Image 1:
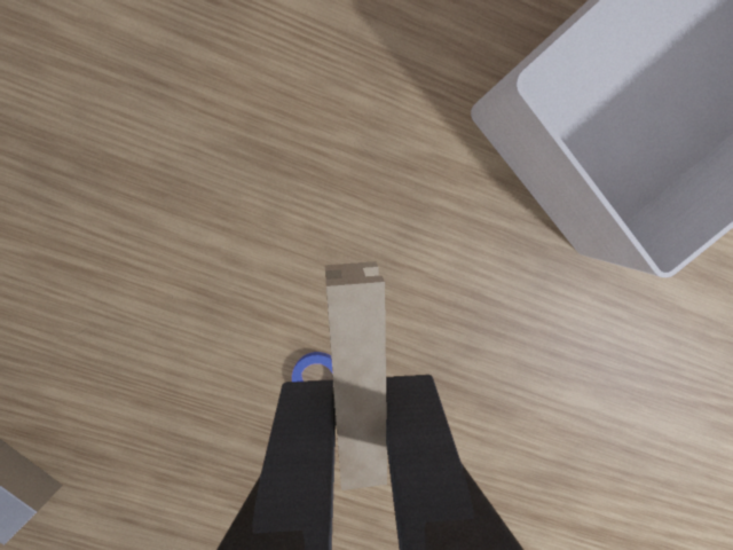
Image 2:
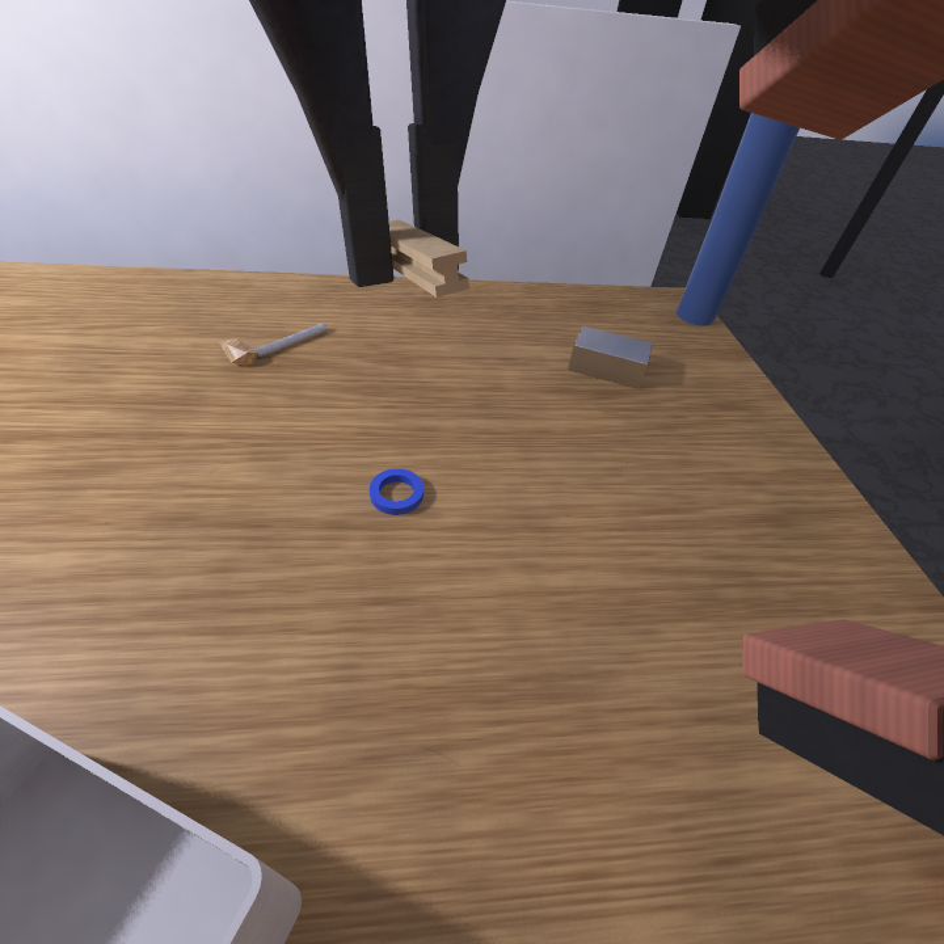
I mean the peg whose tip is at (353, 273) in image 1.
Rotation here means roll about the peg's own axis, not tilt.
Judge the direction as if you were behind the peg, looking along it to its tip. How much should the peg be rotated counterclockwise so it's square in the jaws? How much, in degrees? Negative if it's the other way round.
+5
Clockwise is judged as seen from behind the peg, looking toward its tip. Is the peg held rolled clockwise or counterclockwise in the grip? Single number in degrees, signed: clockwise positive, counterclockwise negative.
+5
